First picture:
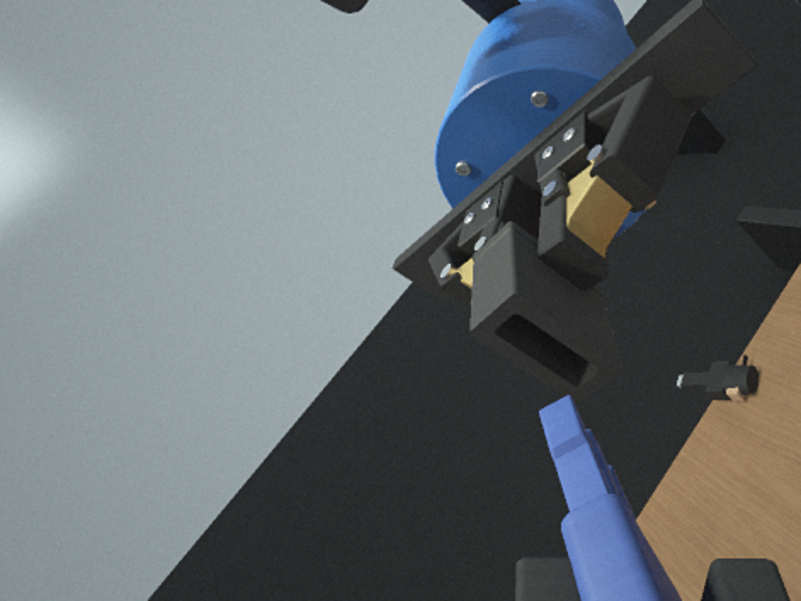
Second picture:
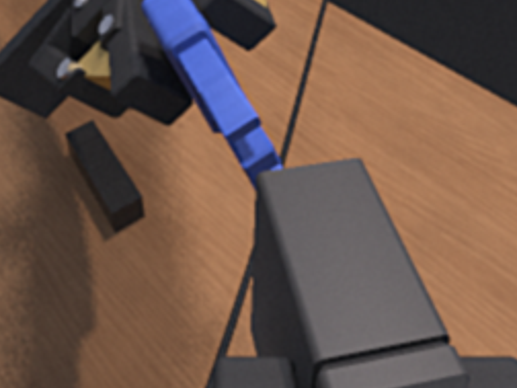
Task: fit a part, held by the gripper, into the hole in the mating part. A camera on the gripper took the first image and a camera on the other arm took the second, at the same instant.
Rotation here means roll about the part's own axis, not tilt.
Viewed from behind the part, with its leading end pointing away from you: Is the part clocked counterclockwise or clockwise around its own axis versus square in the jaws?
Counterclockwise

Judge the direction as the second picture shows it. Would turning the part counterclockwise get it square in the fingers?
Yes

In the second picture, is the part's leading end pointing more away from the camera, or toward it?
Toward
